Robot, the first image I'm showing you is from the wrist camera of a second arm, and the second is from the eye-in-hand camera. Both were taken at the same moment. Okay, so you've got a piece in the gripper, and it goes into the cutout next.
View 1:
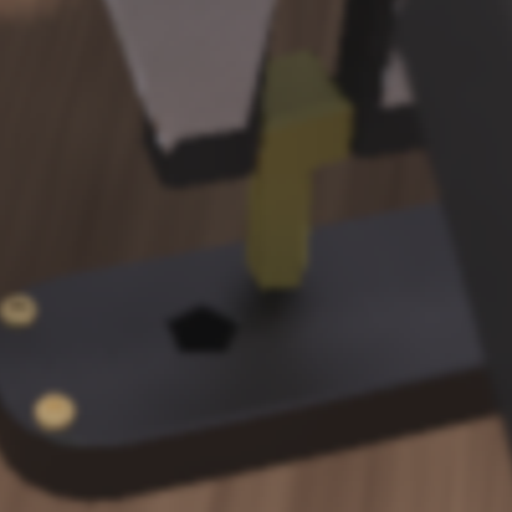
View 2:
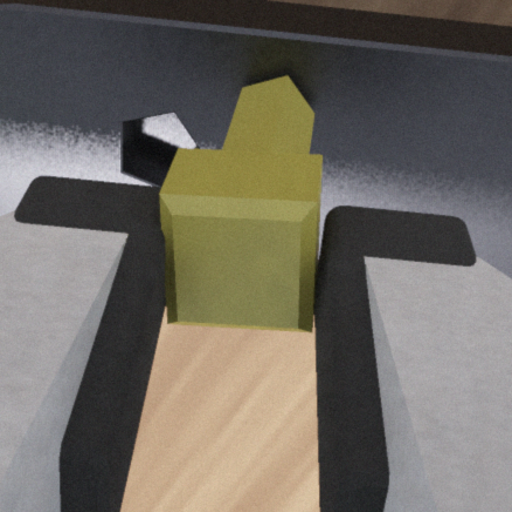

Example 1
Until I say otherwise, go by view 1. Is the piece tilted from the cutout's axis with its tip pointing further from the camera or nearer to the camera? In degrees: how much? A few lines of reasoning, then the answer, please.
If it were straight, the piece would be seen about 46° from end-on
It's seen about 44° from end-on
Its tail end leans 46 - 44 = 2° nearer to the camera, so its tip points further from the camera
Final answer: 2° further
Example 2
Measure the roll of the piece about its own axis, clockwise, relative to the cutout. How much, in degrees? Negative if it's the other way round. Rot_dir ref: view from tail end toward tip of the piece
-4
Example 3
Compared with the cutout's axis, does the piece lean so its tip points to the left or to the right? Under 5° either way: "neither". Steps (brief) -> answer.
Tip at (277, 268)
20 mm back along its center line: (284, 143)
If it were straight, that would be at (289, 141)
The difference has a component of 4.8 px to the left
At about 8.89 px/mm, that's 4.8 / 8.89 = 0.5 mm
Its tail end leans asin(0.5 / 20) = 1° that way, so its tip points to the right
Final answer: neither
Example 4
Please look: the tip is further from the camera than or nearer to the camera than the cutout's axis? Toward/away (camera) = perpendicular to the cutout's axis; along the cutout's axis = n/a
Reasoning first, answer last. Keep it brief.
View 1: tip at (277, 268), cutout at (202, 329)
View 2: tip at (274, 111), cutout at (158, 151)
Let g be the gap along the axis, d the offset away from view 1's camera, and s the offset to the right in view 1
s ≈ 8.0 mm
In view 1 it looks 7.8 mm out along the axis: 0.7 g + 0.72 d - 0.02 s = 7.8
In view 2 it looks -7.6 mm out along the axis: 0.44 g - 0.9 d + 0.07 s = -7.6
Solving: g = 1.4 mm, d = 9.7 mm
Final answer: further
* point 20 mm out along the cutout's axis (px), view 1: (212, 202)
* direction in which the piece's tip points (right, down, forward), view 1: [0.06, 0.79, 0.61]
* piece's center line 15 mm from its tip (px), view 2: (258, 182)
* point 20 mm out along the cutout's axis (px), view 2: (119, 253)
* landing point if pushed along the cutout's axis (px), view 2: (275, 106)
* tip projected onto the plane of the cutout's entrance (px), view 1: (276, 276)
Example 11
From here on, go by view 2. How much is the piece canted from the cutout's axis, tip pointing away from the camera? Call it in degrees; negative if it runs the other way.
-1
